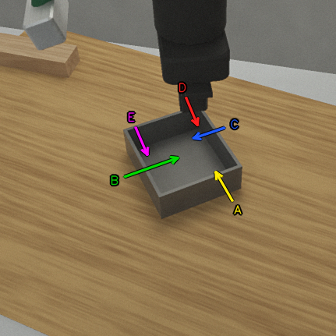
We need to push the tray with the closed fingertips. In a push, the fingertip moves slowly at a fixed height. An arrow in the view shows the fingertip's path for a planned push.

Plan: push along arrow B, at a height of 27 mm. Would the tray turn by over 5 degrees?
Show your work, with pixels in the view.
The push goes from (124, 176) to (177, 157).
In the view, it goes mostly right.
The center of mass is at (181, 162). Projected to the push's height, it's at (181, 155).
The push's line passes through the center of mass.
Pushing right, through the center of mass, slides it with almost no turn.
Answer: No.
